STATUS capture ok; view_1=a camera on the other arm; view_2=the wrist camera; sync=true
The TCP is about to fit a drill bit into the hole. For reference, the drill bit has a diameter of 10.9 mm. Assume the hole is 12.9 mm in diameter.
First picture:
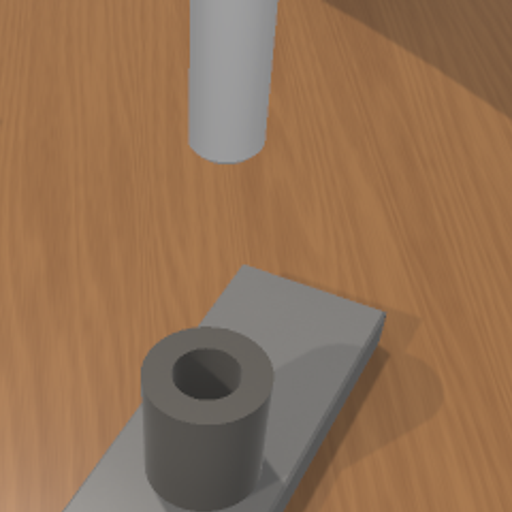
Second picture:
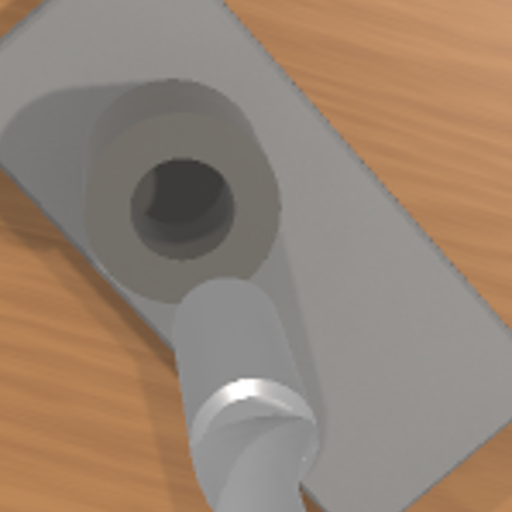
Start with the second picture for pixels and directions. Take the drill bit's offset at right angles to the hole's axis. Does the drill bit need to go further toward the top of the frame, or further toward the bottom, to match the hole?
Further toward the top

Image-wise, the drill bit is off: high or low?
Low

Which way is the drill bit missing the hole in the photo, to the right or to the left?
It's missing it to the right.

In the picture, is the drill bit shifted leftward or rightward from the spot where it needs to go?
It's shifted rightward.

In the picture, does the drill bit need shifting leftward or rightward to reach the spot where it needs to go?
It needs shifting leftward.
